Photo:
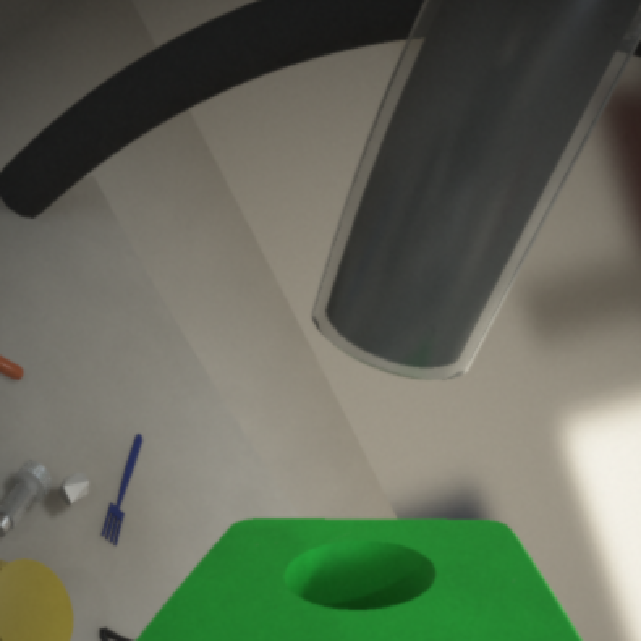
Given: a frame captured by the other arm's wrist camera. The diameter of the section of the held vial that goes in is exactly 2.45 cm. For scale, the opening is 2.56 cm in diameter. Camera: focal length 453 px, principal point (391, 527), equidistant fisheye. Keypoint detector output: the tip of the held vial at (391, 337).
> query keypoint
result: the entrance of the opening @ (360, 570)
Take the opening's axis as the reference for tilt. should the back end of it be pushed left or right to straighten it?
left
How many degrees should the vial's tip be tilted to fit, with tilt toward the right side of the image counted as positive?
18°
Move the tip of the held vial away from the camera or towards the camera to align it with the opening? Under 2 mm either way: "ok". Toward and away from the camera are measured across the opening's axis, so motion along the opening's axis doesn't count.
ok
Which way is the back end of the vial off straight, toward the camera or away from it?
Toward the camera, by 29°.
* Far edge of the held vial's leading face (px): (399, 313)
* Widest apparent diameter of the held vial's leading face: 149 px
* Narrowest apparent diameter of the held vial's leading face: 60 px
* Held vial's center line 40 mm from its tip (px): (501, 82)
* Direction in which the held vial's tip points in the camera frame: [-0.33, 0.62, 0.72]
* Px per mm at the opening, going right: 5.9
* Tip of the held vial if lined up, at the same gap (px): (357, 337)
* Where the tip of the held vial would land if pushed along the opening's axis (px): (389, 569)
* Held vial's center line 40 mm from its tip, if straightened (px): (392, 103)
